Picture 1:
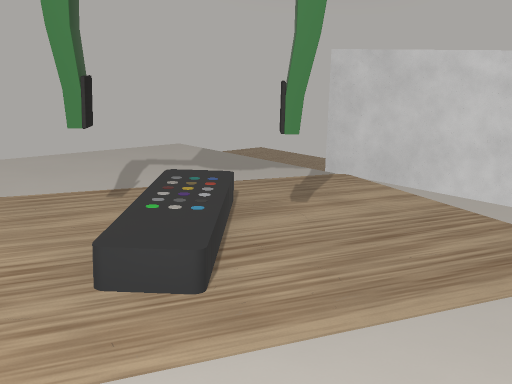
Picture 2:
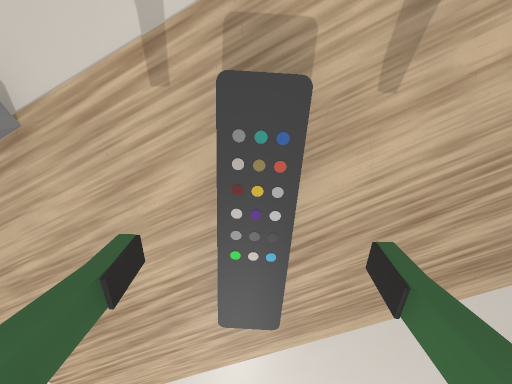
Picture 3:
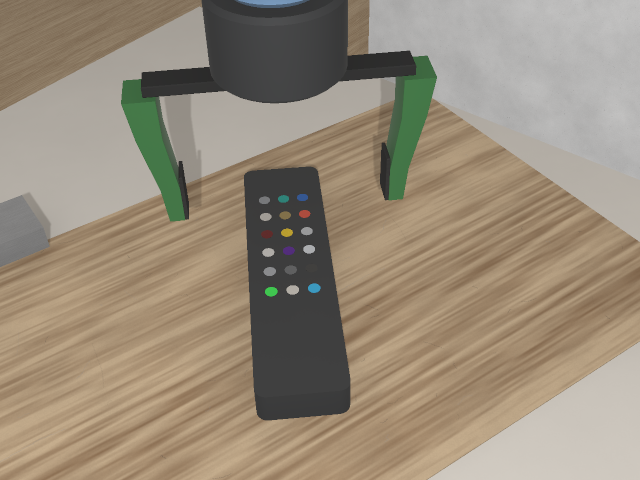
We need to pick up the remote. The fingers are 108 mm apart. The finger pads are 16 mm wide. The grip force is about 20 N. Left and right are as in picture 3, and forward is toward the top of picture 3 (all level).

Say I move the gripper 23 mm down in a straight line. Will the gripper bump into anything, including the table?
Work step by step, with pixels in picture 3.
Path of the gripper's tip: (286, 201) to (288, 232)
Height above the table: 57 mm to 33 mm
Nothing is in the way.
Answer: No
